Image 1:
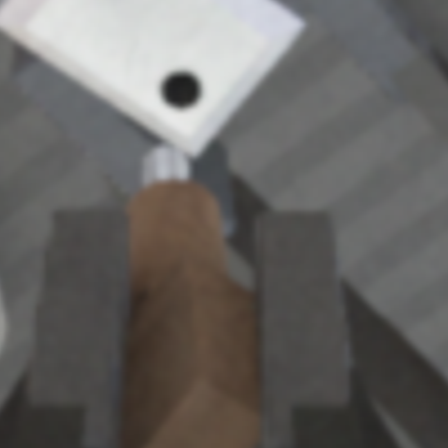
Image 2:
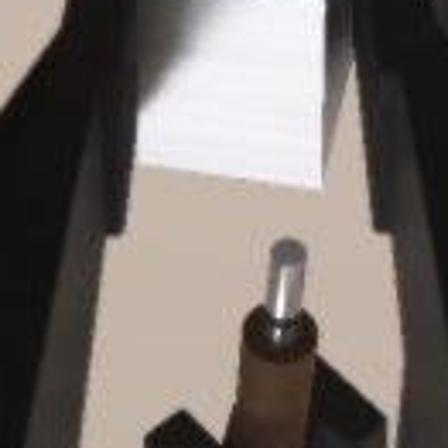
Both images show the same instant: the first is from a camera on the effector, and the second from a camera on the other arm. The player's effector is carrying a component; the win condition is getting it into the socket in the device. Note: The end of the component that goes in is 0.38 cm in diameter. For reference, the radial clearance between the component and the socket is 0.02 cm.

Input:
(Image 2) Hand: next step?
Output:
Tilt the component's back end 5° right, pivoting on its tip. Shift the component 1.9 mm left. Then guide it straight in.
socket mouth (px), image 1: [181, 90]
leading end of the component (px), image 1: [165, 164]
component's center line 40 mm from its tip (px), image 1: [194, 425]
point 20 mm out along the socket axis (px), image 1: [177, 195]
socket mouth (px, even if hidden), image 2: [271, 156]
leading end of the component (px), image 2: [289, 251]
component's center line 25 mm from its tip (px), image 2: [269, 431]
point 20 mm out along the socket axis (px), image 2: [270, 308]
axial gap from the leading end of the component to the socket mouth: 12.0 mm
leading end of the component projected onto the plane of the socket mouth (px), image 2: [290, 158]
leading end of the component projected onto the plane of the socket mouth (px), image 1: [168, 104]
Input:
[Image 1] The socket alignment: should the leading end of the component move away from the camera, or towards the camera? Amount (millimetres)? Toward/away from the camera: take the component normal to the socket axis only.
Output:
towards, 1.5 mm
